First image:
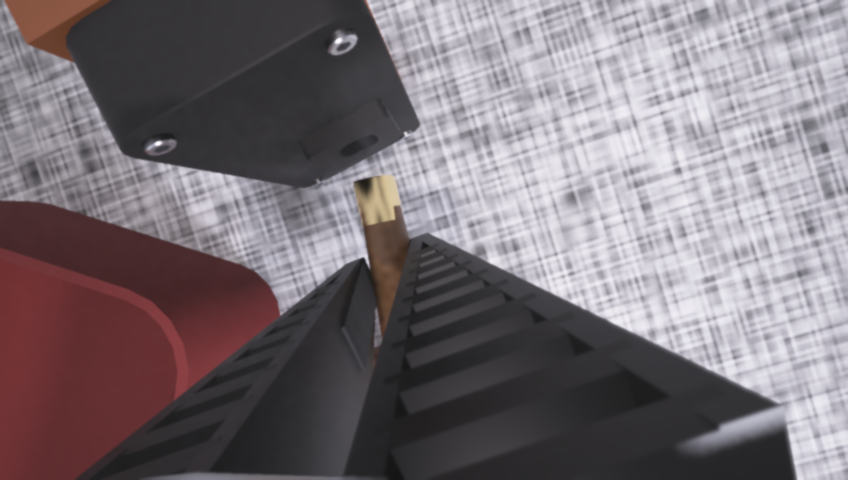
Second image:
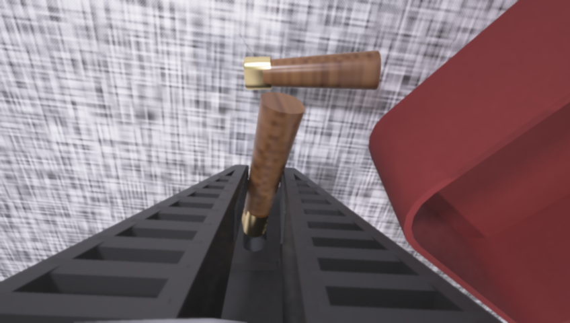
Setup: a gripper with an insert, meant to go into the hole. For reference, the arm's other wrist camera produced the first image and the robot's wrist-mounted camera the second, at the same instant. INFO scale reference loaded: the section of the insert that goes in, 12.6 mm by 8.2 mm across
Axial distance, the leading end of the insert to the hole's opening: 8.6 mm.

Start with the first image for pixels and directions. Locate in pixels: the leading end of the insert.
(374, 179)

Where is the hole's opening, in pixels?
(359, 146)

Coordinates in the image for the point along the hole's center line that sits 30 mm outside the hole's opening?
(417, 260)

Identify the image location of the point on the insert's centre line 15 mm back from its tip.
(388, 242)

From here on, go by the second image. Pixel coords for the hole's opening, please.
(254, 238)

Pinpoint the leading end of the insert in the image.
(252, 225)

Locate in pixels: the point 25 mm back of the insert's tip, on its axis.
(265, 172)

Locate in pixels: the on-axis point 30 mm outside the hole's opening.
(247, 177)

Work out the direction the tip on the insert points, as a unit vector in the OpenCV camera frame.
[-0.23, 0.82, 0.52]

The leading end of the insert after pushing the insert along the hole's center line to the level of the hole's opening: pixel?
(254, 241)

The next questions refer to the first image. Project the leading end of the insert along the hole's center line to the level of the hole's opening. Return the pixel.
(356, 145)

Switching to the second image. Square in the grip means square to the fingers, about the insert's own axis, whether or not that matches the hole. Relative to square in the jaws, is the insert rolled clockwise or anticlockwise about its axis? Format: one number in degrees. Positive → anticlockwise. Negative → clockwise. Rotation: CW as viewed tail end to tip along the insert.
11.7

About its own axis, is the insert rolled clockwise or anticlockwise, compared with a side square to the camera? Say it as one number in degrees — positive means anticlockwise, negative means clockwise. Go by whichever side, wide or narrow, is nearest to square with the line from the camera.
16.8

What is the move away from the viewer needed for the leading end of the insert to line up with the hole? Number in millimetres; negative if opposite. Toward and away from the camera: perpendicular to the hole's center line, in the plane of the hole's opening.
1.8

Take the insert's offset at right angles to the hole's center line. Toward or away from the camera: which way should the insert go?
Away from the camera

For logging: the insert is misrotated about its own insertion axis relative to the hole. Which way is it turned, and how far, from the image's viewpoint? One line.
counterclockwise 11.7 degrees

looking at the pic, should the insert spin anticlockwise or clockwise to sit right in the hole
clockwise

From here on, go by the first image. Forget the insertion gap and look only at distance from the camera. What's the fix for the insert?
Move it away from the camera.

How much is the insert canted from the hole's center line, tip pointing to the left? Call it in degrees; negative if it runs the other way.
-14.8

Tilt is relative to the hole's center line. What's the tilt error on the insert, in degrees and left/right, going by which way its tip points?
14.8° right
